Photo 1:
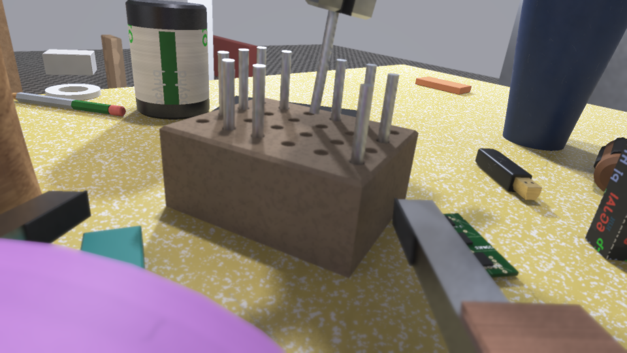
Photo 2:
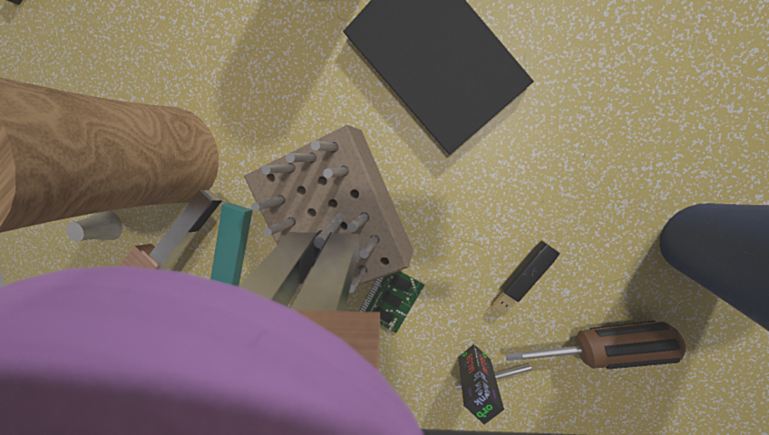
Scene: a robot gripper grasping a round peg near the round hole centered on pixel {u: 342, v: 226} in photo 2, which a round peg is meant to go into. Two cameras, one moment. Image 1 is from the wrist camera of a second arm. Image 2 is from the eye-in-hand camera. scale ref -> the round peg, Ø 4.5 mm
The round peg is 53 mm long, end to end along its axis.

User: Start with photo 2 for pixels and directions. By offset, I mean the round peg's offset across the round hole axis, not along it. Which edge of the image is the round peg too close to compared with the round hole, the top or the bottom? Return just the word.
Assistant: top

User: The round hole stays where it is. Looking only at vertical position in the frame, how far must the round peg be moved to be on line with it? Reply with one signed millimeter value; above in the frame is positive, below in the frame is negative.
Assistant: -6 mm

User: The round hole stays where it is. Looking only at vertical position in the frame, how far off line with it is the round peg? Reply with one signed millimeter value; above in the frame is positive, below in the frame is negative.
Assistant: +6 mm

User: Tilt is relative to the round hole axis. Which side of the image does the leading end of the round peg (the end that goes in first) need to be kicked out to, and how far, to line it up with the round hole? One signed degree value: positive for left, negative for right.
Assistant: -8°
